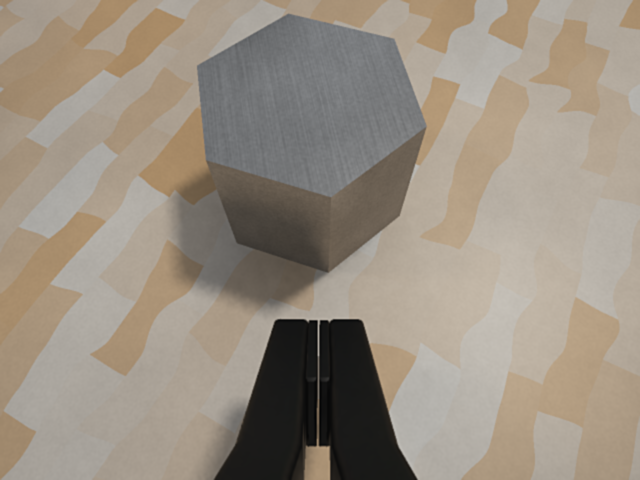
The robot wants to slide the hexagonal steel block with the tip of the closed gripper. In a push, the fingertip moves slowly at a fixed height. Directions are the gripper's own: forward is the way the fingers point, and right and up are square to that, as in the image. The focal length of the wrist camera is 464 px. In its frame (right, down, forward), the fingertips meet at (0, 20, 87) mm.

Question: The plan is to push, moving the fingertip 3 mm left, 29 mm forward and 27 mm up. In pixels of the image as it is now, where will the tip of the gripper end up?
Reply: (307, 174)

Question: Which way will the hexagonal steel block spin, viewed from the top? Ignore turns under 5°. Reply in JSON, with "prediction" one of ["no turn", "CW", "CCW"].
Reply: {"prediction": "no turn"}
